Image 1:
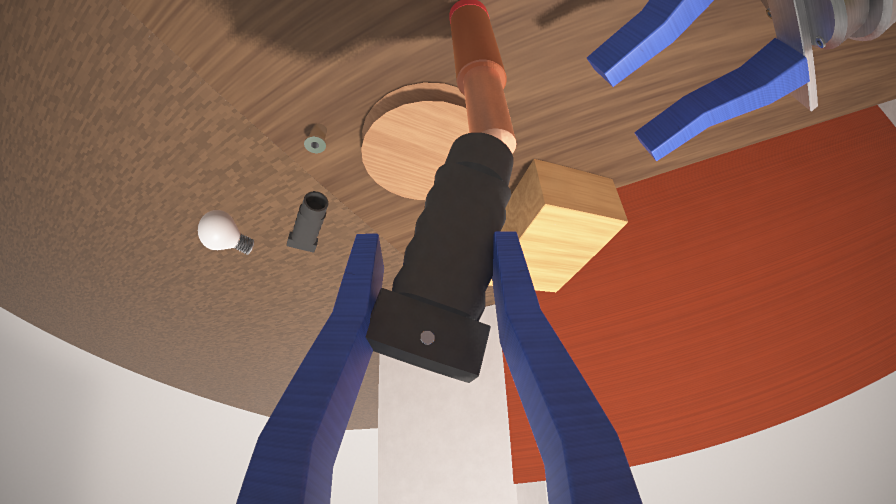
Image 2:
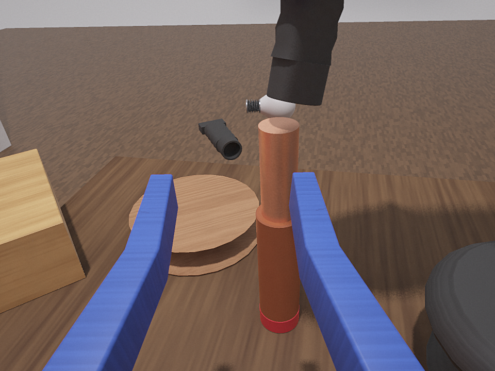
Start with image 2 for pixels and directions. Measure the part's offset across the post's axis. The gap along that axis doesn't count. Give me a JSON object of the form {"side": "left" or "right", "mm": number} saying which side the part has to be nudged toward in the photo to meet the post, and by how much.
{"side": "left", "mm": 6}

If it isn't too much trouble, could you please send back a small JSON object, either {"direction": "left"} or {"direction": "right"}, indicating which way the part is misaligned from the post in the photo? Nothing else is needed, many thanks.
{"direction": "right"}

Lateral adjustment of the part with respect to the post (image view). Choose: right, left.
Left

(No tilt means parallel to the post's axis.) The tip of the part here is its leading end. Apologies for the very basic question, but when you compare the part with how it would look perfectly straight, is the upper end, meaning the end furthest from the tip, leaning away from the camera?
Yes

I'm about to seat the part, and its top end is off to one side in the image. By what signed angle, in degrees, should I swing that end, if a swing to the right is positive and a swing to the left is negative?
-10°

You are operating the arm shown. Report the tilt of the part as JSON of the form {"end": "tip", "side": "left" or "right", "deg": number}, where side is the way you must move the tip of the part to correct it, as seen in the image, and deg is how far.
{"end": "tip", "side": "right", "deg": 10}

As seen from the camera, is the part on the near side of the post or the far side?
far

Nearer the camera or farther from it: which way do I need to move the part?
Nearer the camera.
